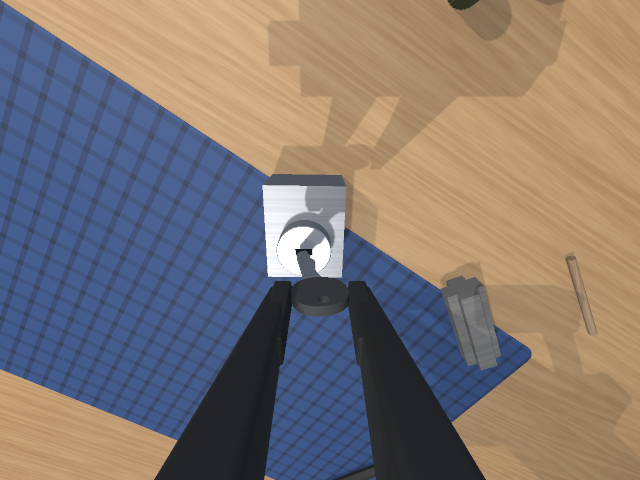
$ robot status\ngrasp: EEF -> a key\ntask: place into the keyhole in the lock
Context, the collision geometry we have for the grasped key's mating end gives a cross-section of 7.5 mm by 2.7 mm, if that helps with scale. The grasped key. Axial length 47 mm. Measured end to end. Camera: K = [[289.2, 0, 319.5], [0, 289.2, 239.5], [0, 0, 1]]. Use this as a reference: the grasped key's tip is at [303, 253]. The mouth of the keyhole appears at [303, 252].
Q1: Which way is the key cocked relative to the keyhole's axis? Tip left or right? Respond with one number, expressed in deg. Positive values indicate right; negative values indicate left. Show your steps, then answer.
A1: Tip at [303, 253]
30 mm back along its center line: [315, 284]
If it were straight, that would be at [299, 287]
The difference has a component of 15.8 px right
At about 2.72 px/mm, that's 15.8 / 2.72 = 5.8 mm
Its rear end leans asin(5.8 / 30) = 11° that way, so its tip points left
Answer: -11
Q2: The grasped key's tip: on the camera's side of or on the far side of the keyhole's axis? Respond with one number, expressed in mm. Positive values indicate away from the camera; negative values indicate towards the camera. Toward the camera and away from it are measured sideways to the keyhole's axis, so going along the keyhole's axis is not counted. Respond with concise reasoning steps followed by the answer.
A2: Tip at [303, 253], keyhole at [303, 252]
Gap along the axis ≈ 1.4 mm
Pushed straight in, it lands at [303, 252]
Its miss has a component of 0.2 px away from the camera
Scale that way ≈ 1.94 px/mm
Offset = 0.2 / 1.94 = 0.1 mm
Answer: 0.1
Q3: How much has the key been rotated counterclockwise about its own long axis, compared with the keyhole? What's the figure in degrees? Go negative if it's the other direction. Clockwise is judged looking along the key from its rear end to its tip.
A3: 1
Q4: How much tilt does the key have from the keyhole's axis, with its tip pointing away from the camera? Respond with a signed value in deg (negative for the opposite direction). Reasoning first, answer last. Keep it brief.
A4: Tip at [303, 253]
30 mm back along its center line: [315, 284]
If it were straight, that would be at [299, 287]
The difference has a component of 4.2 px towards the camera
At about 2.35 px/mm, that's 4.2 / 2.35 = 1.8 mm
Its rear end leans asin(1.8 / 30) = 3° that way, so its tip points away from the camera
Answer: 3
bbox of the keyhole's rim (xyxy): [295, 248, 312, 255]
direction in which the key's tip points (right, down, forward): [-0.20, -0.34, 0.92]
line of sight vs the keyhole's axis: 25°
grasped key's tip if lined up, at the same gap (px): [303, 253]
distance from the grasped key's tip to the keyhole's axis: 0.1 mm
